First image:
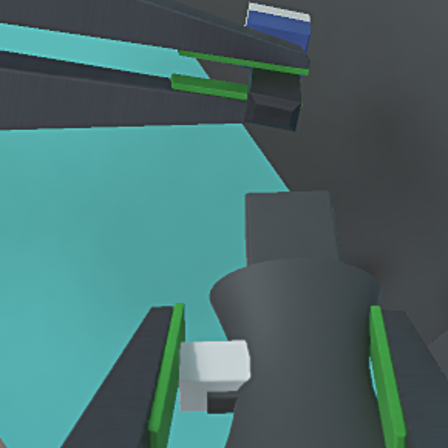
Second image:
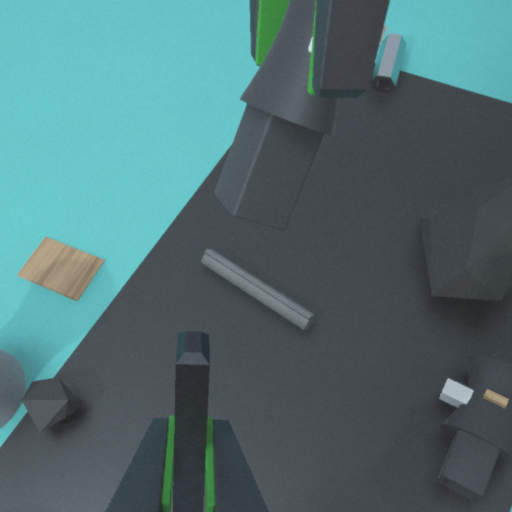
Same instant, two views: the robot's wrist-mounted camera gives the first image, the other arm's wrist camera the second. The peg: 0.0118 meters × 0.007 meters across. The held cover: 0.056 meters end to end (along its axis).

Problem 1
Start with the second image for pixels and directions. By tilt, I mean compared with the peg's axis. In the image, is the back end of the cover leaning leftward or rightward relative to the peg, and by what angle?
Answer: Rightward, 17°

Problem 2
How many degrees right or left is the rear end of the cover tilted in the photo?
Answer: 17° right.

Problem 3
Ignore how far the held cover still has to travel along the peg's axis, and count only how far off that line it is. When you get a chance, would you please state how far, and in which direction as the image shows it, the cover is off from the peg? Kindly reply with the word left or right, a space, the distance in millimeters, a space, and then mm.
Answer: right 10.1 mm

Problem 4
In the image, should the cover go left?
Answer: Yes

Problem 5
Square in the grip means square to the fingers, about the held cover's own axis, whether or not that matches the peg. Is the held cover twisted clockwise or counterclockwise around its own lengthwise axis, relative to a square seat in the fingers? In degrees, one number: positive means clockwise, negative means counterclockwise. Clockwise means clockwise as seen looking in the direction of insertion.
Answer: 1

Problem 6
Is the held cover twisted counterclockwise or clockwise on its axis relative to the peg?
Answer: Counterclockwise

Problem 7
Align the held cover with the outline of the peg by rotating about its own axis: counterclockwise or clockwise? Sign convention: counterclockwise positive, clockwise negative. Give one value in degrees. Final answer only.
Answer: -11

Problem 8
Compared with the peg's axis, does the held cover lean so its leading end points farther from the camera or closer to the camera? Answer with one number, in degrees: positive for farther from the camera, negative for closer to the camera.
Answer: -8

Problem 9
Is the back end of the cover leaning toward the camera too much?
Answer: No

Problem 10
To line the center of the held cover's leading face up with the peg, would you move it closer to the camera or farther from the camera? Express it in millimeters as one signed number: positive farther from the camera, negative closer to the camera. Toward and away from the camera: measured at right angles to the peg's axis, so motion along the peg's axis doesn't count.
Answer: -5.7

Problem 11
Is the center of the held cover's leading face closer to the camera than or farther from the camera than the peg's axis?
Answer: Farther
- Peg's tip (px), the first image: x=272, y=114
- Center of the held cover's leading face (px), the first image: x=287, y=213
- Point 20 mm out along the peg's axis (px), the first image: x=271, y=145
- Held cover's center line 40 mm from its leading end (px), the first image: x=304, y=390
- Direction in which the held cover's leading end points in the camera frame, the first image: [-0.03, -0.49, 0.87]
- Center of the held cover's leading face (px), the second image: x=248, y=211
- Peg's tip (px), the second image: x=193, y=341
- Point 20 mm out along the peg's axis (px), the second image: x=196, y=256
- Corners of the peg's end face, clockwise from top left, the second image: x=185, y=331, x=201, y=331, x=201, y=352, x=184, y=352
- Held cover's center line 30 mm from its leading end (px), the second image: x=302, y=70
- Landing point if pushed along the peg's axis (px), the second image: x=240, y=330
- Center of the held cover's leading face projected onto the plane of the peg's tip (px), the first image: x=286, y=162
